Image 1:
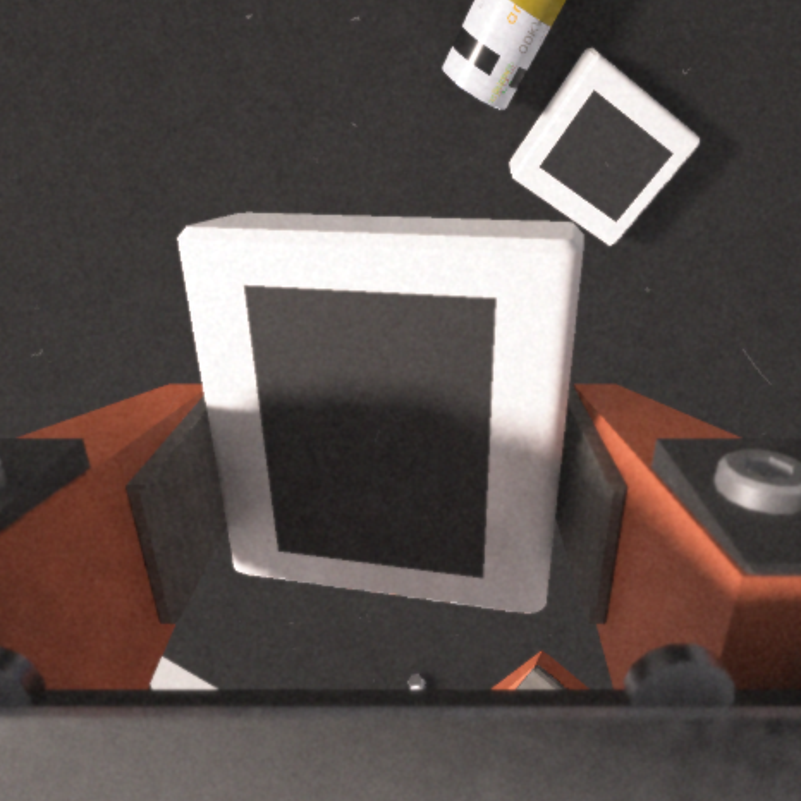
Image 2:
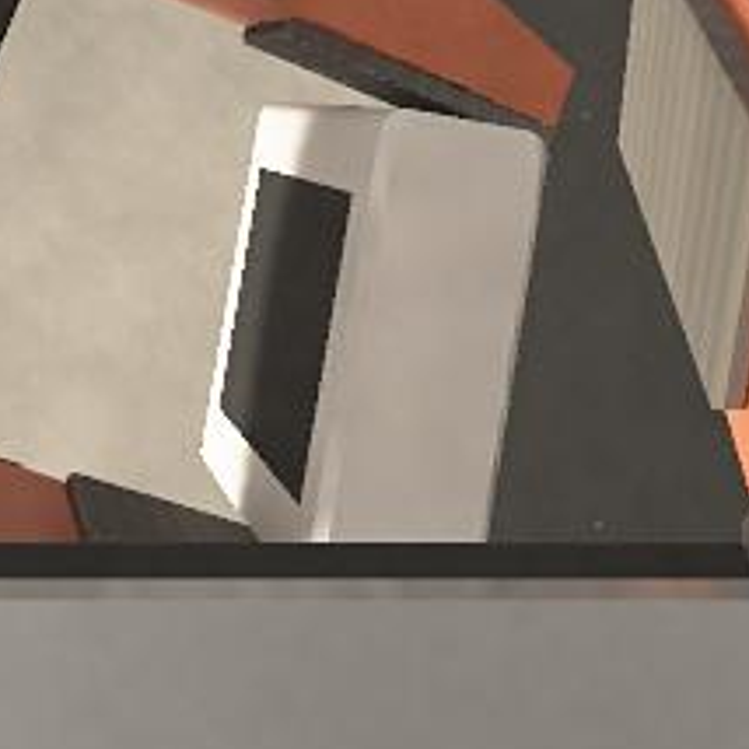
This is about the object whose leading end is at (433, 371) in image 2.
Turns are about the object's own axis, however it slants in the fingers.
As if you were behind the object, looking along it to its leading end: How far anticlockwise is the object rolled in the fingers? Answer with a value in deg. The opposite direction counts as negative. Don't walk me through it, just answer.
-12
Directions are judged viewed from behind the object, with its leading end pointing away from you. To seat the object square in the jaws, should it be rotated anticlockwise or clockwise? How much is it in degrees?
anticlockwise, 12°
